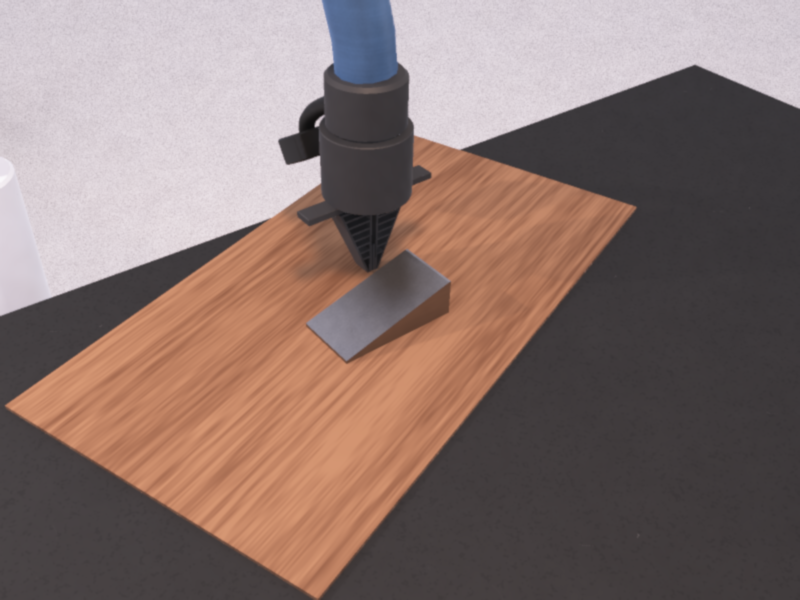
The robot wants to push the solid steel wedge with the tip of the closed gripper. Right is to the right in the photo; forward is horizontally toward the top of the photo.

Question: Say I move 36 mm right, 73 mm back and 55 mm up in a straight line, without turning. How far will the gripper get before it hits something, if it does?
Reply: About 28 mm
